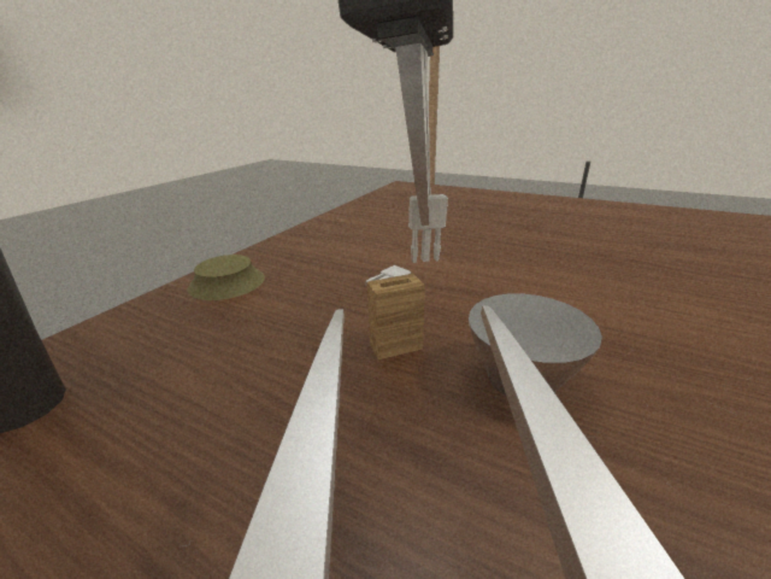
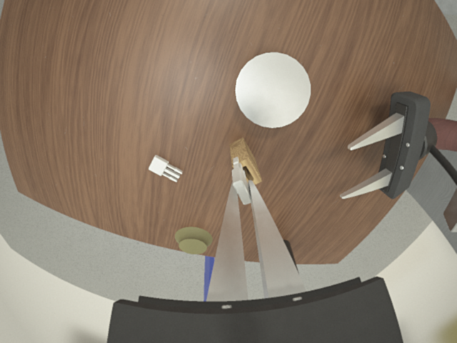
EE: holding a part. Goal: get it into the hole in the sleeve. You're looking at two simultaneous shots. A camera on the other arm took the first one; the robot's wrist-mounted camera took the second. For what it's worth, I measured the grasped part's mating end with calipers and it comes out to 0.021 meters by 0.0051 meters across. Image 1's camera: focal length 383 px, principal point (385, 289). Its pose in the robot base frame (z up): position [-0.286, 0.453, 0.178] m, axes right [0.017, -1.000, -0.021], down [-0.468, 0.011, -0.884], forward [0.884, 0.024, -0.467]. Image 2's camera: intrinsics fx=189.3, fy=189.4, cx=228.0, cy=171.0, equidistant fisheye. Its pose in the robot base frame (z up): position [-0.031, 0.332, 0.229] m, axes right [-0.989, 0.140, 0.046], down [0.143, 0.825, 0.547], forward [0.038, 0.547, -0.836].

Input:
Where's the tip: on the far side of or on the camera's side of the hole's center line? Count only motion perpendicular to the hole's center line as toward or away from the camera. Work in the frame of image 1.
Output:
far side
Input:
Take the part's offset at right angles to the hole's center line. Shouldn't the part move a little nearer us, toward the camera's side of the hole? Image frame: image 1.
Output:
Yes
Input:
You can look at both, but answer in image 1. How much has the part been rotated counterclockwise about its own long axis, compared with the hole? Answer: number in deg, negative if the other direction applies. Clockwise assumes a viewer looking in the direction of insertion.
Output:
-5.0
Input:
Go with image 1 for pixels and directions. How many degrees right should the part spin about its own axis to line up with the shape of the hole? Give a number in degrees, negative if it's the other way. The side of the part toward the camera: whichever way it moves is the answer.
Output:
5.0
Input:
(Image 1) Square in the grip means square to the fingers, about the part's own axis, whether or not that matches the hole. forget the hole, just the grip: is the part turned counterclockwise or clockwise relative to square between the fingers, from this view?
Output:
counterclockwise
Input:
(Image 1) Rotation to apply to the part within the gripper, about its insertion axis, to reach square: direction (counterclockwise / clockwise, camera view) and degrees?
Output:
clockwise, 24.2°
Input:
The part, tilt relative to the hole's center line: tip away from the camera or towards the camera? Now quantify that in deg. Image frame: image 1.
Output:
towards, 0.9°
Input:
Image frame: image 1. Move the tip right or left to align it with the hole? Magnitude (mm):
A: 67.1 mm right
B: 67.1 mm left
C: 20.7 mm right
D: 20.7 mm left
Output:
D
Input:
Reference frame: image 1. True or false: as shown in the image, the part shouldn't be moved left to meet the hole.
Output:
False
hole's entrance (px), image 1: (395, 282)
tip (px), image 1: (425, 260)
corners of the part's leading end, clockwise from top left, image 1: (411, 260), (436, 258), (438, 260), (413, 263)
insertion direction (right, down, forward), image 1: [0.02, 0.88, 0.47]
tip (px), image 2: (238, 165)
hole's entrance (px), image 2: (247, 174)
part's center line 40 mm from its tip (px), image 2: (242, 189)
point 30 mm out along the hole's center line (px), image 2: (251, 191)
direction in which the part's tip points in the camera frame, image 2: [-0.03, -0.52, 0.85]
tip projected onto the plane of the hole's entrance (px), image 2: (237, 158)
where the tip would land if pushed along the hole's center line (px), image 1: (424, 277)
